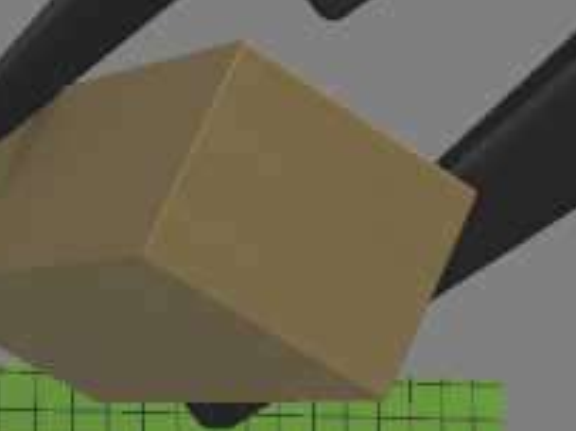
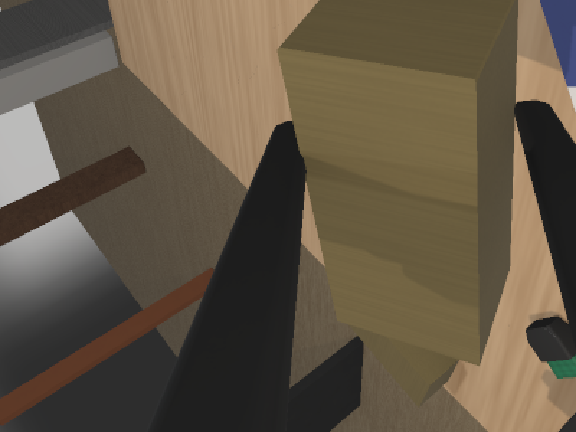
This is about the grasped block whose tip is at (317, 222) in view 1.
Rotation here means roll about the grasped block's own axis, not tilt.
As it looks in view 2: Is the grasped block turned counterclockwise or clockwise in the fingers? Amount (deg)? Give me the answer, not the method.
Clockwise, 23°
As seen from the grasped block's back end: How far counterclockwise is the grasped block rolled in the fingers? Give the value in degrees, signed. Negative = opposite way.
-23
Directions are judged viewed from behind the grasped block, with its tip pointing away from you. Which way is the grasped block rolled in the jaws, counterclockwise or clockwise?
Clockwise
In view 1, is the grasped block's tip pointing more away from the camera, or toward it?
Toward
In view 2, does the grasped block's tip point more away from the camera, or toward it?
Away
